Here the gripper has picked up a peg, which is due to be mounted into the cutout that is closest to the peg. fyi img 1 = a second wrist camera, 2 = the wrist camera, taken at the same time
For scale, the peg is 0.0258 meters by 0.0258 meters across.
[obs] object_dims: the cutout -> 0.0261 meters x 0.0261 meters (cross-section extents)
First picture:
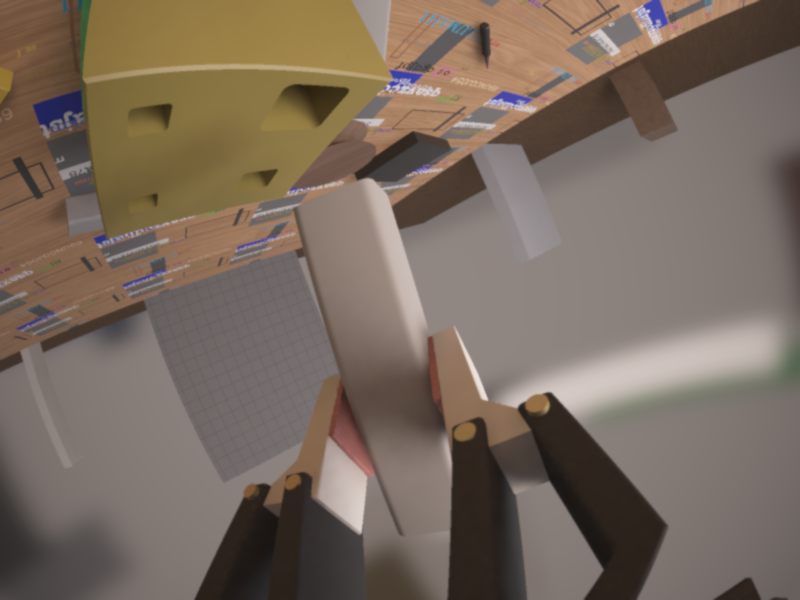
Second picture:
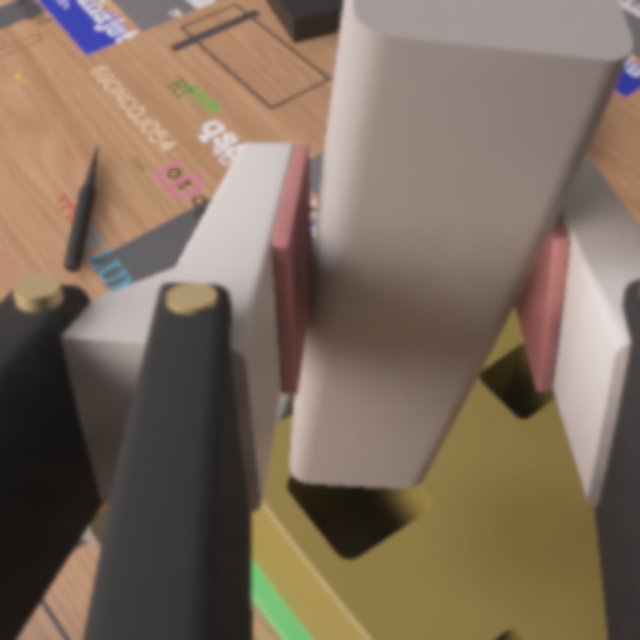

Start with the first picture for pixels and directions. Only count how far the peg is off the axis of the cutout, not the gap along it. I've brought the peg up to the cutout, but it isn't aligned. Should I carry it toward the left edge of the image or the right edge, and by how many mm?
The left edge, 1.0 mm
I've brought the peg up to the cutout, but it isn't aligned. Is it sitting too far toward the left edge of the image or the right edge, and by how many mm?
The right edge, 1.0 mm
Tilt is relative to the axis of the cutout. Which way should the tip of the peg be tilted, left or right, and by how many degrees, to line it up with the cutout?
Left, 5 degrees
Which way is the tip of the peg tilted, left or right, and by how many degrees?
Right, 5 degrees
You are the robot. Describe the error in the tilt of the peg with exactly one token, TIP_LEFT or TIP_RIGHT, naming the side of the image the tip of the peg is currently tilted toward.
TIP_RIGHT
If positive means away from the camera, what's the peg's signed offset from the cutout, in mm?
-1.0 mm
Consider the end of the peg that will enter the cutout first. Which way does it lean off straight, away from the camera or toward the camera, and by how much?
Away from the camera, 2°
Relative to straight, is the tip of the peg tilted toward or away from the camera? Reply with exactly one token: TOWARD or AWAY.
AWAY
